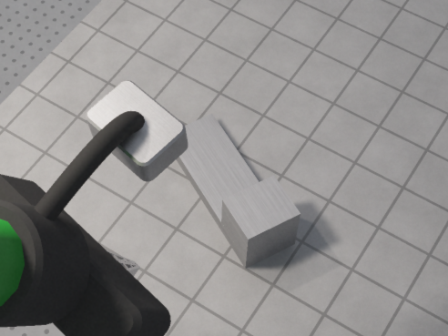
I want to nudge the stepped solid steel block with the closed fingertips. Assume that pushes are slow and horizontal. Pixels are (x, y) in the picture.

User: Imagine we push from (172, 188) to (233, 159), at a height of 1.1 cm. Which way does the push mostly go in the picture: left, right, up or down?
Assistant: right

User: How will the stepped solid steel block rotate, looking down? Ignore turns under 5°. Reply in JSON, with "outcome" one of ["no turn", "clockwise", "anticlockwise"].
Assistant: {"outcome": "clockwise"}
